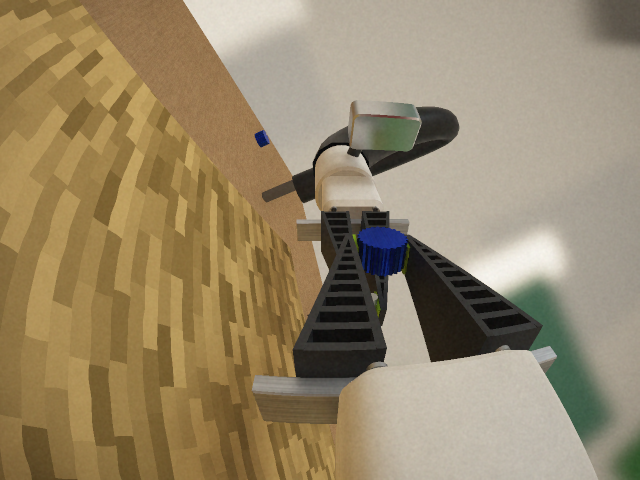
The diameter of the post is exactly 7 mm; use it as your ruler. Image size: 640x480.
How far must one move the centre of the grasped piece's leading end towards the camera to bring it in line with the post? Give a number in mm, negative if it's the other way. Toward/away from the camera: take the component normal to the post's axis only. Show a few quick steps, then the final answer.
Leading end at x=379, y=262, post at x=371, y=296
Gap along the axis ≈ 22.7 mm
Pushed straight on, it lands at x=375, y=296
Its miss has a component of 0.8 px farther from the camera
Scale that way ≈ 1.1 px/mm
Offset = 0.8 / 1.1 = 0.7 mm
Answer: 0.7
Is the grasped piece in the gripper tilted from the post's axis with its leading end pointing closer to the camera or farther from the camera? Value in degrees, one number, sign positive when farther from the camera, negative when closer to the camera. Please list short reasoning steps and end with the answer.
If it were straight, the grasped piece would be seen about 58° from end-on
It's seen about 59° from end-on
Its back end leans 59 - 58 = 1° farther from the camera, so its leading end points closer to the camera
Answer: -1
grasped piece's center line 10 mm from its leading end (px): x=381, y=245
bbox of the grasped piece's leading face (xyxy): [357, 251, 401, 275]
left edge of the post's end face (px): x=365, y=295
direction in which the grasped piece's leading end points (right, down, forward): [0.01, 0.89, 0.45]
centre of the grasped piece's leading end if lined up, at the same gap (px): x=376, y=263
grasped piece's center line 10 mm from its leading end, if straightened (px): x=381, y=246
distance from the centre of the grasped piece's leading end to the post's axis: 2.1 mm
